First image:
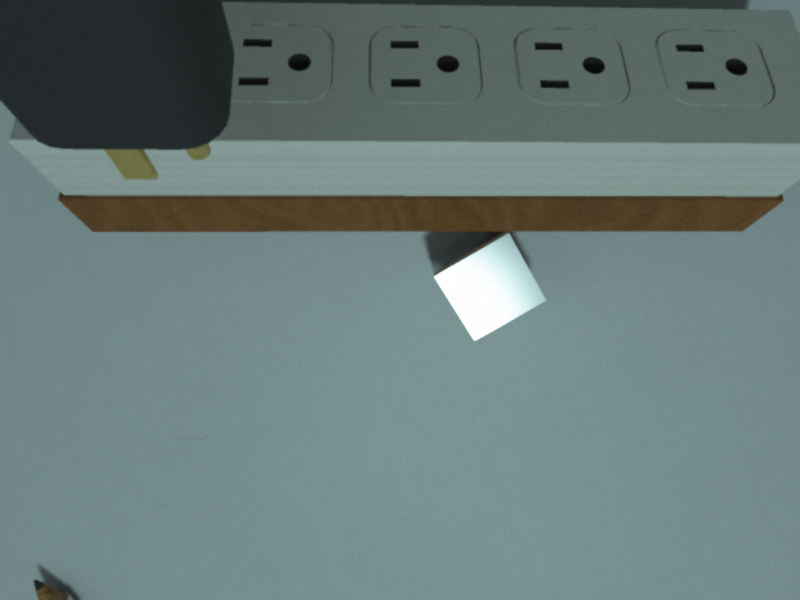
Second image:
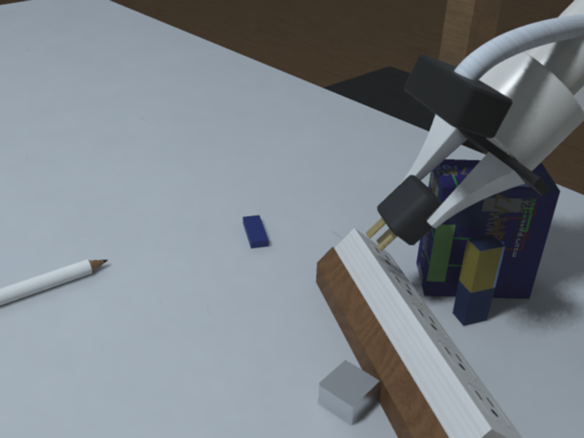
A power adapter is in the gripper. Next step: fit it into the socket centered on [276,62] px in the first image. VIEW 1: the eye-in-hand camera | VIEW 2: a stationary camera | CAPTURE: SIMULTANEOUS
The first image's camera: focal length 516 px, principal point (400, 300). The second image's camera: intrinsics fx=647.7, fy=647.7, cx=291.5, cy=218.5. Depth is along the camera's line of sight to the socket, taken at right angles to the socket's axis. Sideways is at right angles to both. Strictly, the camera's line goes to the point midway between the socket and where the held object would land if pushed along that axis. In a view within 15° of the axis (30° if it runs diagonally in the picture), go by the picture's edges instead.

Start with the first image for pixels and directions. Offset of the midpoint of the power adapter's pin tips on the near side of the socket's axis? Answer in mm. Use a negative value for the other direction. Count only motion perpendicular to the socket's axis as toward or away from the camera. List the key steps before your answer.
The first image: leading end at (171, 152), socket at (276, 62)
The second image: leading end at (375, 244), socket at (406, 287)
Let g be the gap along the axis, d the offset away from the first image's camera, and s the offset to the right in the first image
s ≈ -29.6 mm
In the first image it looks -13.4 mm out along the axis: 0.73 g + 0.68 d + 0.09 s = -13.4
In the second image it looks 6.4 mm out along the axis: 0.98 g + 0.17 d - 0.07 s = 6.4
Solving: g = 8.8 mm, d = -25.2 mm
Final answer: 25.2
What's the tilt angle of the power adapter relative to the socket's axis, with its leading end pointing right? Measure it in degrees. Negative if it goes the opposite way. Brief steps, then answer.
Leading end at (171, 152)
30 mm back along its center line: (109, 33)
If it were straight, that would be at (98, 33)
The difference has a component of 9.7 px right
At about 6.64 px/mm, that's 9.7 / 6.64 = 1.5 mm
Its back end leans asin(1.5 / 30) = 3° that way, so its leading end points left
Final answer: -3
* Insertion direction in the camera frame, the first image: [-0.03, 0.36, 0.93]
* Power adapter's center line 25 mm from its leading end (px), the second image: (400, 220)
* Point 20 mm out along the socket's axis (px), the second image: (425, 268)
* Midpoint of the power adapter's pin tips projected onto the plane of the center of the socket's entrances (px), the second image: (367, 252)
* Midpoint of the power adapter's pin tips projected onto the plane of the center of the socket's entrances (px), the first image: (185, 176)
